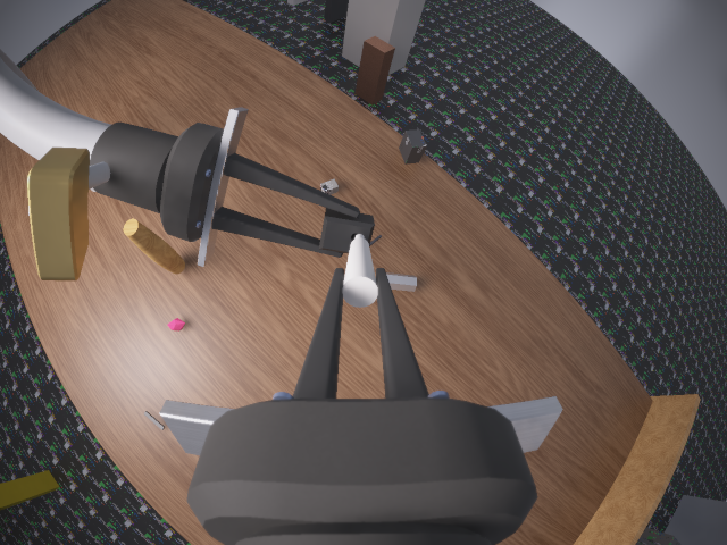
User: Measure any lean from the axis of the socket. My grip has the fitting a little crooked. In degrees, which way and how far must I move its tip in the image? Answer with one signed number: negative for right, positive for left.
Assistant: 2°
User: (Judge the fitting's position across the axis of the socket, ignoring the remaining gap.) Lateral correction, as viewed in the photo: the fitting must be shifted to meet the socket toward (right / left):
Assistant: Left
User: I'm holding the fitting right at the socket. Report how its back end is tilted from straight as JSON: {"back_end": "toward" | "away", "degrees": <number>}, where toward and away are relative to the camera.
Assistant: {"back_end": "toward", "degrees": 3}
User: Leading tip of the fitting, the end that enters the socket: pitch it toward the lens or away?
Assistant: Toward the lens
